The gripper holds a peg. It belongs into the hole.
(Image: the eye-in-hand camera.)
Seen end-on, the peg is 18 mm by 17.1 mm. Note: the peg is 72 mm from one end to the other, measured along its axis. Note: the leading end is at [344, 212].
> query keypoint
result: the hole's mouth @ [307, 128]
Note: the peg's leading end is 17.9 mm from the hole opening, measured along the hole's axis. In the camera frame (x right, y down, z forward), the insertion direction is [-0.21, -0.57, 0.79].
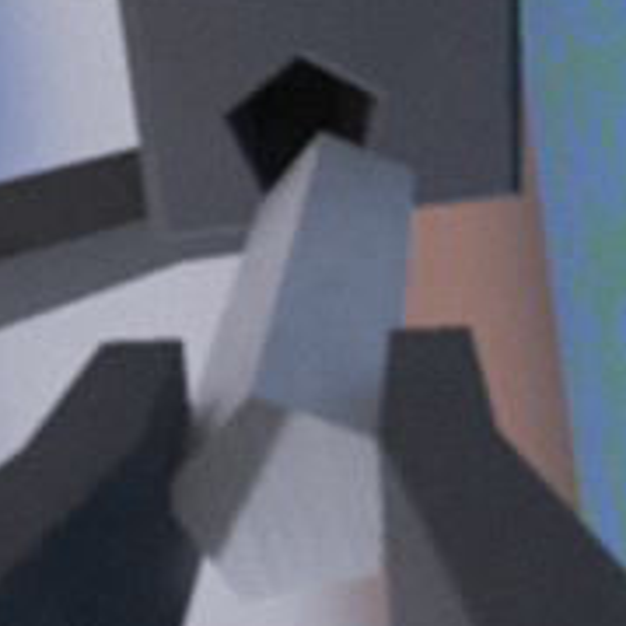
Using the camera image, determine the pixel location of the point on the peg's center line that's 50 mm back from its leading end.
[307, 389]
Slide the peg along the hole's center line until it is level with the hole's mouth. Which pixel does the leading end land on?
[324, 136]
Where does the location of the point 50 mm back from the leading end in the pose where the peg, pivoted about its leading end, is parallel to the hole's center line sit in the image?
[419, 491]
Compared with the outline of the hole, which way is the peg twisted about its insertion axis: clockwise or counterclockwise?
It's twisted counterclockwise.
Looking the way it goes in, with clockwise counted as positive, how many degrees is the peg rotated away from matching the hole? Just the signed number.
-11
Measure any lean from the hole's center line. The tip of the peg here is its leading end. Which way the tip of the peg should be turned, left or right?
It should be turned to the left.
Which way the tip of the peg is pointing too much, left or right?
It points too much to the right.
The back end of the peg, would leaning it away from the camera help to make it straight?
Yes
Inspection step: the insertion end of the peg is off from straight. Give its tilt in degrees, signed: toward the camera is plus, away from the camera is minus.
-15°
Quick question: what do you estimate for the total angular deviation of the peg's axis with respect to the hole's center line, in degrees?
17 deg
